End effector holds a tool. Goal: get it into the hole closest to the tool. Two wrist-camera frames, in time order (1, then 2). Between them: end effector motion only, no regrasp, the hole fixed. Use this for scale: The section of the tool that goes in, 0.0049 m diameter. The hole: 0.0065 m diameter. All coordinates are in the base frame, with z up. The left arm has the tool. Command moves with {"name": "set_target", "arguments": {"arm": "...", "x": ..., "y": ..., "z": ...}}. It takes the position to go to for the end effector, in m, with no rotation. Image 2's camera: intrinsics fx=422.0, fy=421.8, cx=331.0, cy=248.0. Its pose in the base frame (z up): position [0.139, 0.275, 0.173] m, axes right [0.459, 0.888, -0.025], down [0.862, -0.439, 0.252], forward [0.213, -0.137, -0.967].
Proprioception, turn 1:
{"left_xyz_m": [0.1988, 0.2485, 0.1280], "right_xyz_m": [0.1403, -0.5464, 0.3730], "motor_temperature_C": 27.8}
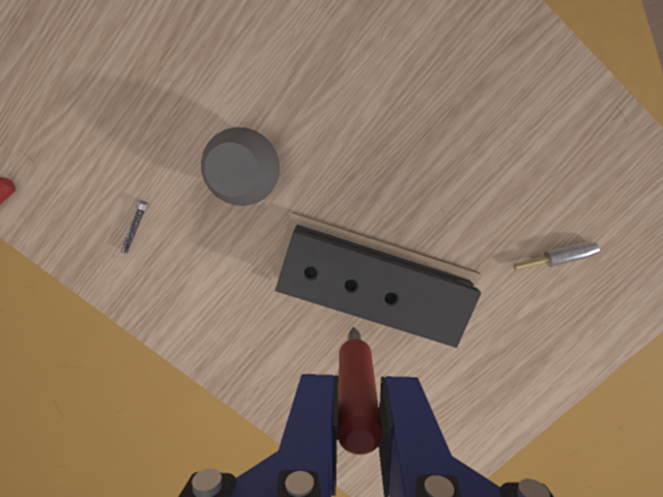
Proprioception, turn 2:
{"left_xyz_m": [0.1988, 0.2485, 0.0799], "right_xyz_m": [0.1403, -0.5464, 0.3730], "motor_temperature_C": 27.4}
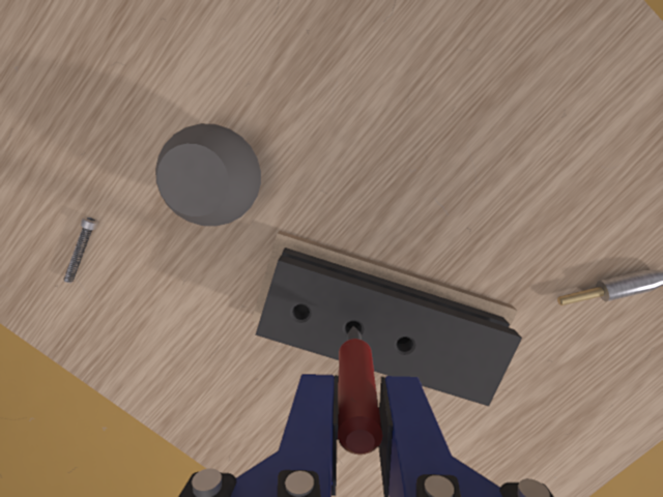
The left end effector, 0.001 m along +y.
{"name": "set_target", "arguments": {"arm": "left", "x": 0.1988, "y": 0.2495, "z": 0.0799}}
